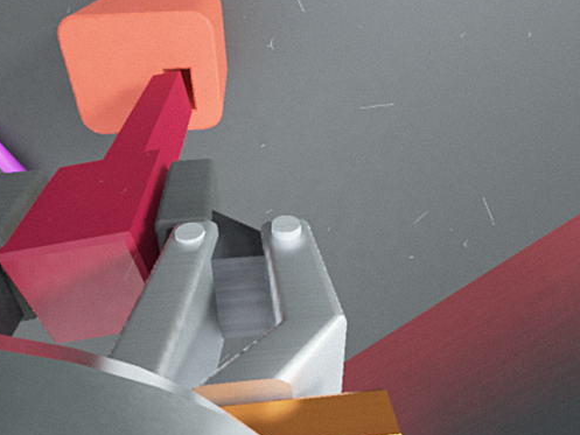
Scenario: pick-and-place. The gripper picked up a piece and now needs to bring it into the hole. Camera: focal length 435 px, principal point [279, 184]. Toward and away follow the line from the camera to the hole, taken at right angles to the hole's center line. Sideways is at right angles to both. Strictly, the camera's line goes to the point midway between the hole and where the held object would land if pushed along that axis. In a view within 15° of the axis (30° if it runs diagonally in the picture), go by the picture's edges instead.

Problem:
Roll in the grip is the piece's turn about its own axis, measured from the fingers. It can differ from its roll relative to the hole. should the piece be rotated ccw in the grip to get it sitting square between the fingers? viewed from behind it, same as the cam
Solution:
no
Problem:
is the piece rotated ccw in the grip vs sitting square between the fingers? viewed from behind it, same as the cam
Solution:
yes
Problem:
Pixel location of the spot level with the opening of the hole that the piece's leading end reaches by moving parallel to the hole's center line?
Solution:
[176, 85]
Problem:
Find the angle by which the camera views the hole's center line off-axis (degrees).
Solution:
21
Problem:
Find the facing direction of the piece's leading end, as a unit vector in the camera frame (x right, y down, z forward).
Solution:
[-0.06, -0.53, 0.85]
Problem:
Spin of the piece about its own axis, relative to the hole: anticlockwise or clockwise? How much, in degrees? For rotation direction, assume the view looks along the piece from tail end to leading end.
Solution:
8° anticlockwise
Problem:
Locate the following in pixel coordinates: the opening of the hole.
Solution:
[179, 90]
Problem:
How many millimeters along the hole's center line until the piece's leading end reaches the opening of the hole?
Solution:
9.2 mm
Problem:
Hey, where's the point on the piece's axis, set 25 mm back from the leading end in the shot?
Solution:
[161, 120]
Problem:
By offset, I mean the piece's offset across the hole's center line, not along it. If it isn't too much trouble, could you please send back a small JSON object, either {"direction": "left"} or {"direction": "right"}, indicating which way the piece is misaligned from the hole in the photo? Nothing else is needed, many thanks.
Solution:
{"direction": "left"}
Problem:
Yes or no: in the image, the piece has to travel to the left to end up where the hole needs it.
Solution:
No
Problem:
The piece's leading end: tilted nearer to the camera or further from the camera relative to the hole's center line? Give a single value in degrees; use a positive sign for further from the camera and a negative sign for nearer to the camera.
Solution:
-1
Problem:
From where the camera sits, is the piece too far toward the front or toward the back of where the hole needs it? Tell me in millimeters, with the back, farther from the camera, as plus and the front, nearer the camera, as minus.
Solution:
-1.7 mm
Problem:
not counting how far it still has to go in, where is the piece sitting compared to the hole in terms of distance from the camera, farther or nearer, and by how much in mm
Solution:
nearer, 1.7 mm
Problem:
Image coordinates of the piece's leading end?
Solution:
[173, 93]
